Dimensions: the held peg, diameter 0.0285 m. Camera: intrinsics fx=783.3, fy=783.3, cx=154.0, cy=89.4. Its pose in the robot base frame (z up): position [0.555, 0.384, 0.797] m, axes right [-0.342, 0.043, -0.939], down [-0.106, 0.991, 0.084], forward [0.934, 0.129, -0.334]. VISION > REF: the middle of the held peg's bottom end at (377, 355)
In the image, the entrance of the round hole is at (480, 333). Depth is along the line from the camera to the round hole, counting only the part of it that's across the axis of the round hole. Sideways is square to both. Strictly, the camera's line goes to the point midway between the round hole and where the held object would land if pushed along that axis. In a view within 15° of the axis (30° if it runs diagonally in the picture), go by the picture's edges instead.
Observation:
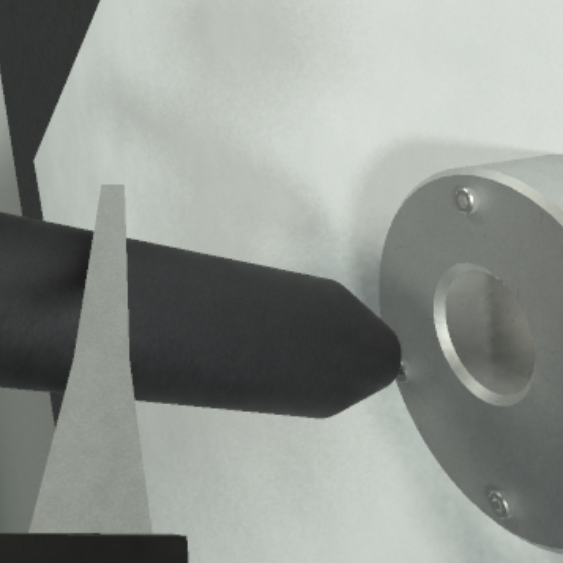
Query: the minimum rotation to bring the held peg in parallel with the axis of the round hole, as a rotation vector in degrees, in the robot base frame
[-21, 6, 0]
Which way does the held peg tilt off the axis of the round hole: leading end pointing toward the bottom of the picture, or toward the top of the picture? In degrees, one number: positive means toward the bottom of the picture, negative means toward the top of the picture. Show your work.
Leading end at (377, 355)
50 mm back along its center line: (189, 326)
If it were straight, that would be at (167, 404)
The difference has a component of 68.3 px toward the top of the picture
At about 5.36 px/mm, that's 68.3 / 5.36 = 12.7 mm
Its tail end leans asin(12.7 / 50) = 15° that way, so its leading end points toward the bottom of the picture
So: 15
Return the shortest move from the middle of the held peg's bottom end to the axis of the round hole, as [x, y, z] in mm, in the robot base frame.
[0.8, 1.0, 0.0]
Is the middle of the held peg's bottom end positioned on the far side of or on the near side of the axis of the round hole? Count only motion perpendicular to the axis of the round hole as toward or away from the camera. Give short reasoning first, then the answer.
Leading end at (377, 355), round hole at (480, 333)
Gap along the axis ≈ 29.3 mm
Pushed straight in, it lands at (482, 330)
Its miss has a component of 3.3 px to the near side
Scale that way ≈ 2.77 px/mm
Offset = 3.3 / 2.77 = 1.2 mm
So: near side
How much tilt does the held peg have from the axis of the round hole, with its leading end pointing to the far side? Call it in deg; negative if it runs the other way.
16
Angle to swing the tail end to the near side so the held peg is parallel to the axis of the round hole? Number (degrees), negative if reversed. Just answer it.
-16
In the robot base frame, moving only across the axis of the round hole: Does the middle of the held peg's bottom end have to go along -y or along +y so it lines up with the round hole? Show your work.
Move toward the bottom of the picture ≈ 0.4 mm, along [-0.51, 0.86, 0.00]
Move to the far side ≈ 1.2 mm, along [0.86, 0.51, 0.00]
y: 0.4 × 0.86 + 1.2 × 0.51 = 1.0 mm
So: +y
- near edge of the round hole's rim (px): (521, 323)
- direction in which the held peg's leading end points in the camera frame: [0.86, 0.26, 0.45]
